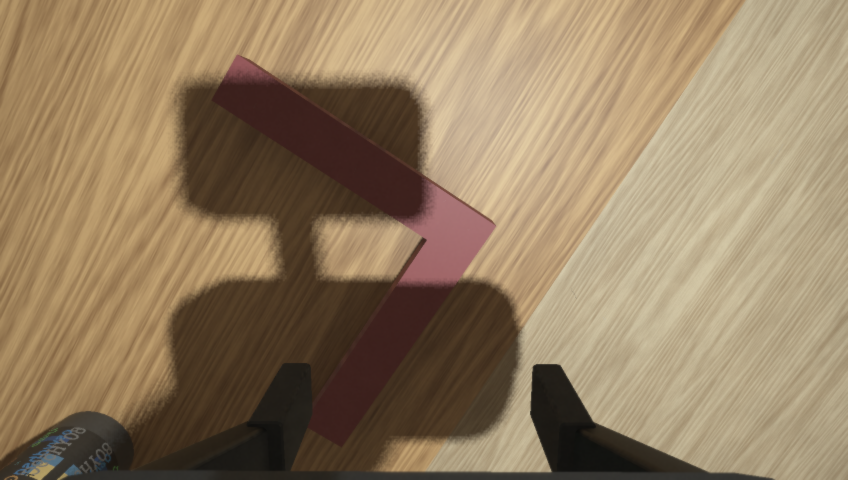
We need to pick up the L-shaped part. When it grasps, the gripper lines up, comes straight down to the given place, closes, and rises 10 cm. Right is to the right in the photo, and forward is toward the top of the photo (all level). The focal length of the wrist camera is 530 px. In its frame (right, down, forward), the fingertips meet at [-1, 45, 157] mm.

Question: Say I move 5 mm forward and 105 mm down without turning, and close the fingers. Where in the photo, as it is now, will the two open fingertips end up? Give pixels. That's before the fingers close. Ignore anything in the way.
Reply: [354, 276] and [487, 277]

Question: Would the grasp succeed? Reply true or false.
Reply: true
